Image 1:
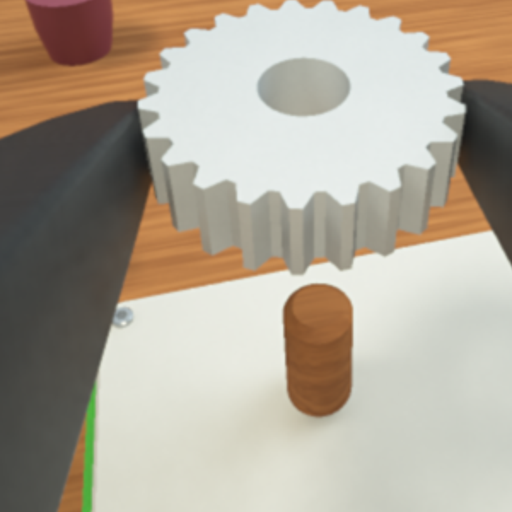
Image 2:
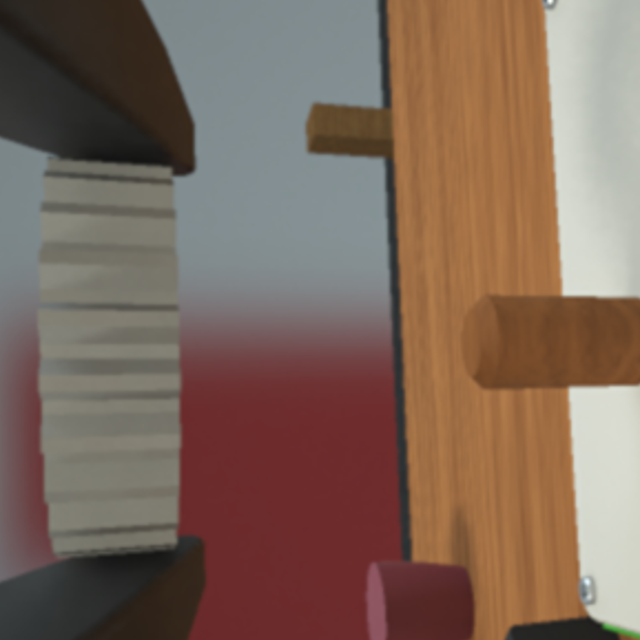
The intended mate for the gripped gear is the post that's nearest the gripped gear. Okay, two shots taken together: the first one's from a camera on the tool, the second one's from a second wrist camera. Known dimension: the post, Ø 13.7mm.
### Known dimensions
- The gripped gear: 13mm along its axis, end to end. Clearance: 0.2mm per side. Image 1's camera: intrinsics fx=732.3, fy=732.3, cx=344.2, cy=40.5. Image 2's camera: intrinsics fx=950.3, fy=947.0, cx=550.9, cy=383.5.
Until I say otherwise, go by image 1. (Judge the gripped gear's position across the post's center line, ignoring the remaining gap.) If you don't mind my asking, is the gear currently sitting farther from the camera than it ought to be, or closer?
closer
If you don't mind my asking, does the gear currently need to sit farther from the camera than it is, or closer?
farther
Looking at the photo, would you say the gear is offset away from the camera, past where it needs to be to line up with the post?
No
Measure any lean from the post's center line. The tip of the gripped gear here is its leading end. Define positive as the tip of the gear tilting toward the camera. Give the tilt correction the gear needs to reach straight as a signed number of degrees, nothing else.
2.7
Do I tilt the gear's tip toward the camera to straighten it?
Yes.
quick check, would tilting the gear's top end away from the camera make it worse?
no
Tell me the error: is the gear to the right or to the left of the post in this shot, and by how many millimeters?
To the left, 1.6 millimeters
